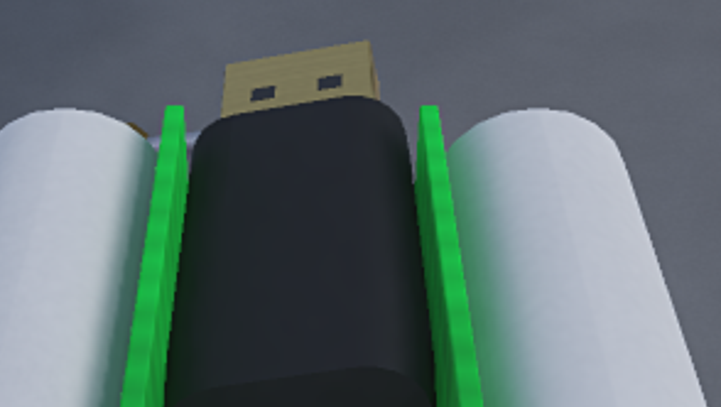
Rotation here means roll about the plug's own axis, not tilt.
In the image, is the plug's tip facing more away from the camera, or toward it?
away
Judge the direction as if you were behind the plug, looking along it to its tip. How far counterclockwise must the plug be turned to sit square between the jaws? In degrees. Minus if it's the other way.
-11
